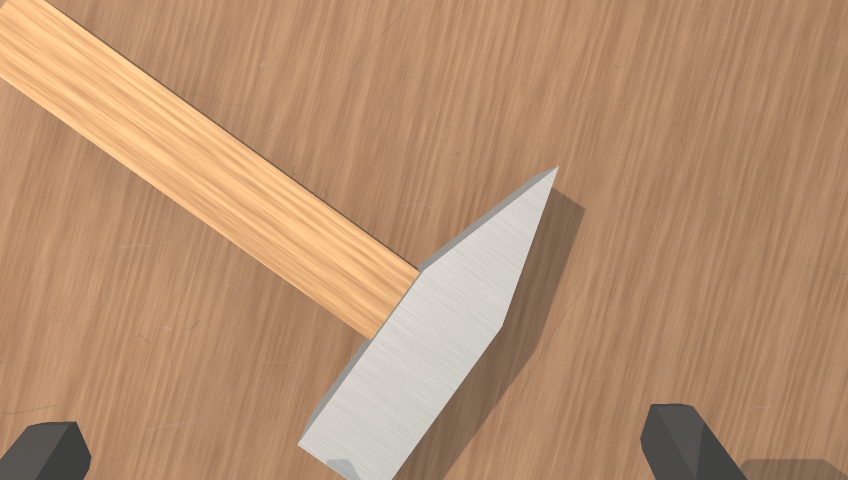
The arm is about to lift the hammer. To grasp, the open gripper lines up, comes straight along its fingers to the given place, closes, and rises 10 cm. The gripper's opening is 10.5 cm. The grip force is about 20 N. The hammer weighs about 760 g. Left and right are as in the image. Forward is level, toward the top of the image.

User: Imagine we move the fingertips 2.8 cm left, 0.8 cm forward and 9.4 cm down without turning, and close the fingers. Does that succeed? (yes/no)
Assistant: no

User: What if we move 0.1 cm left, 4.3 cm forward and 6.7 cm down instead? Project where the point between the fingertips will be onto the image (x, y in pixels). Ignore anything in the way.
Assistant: (378, 214)

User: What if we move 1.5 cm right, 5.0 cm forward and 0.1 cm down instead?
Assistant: (453, 166)
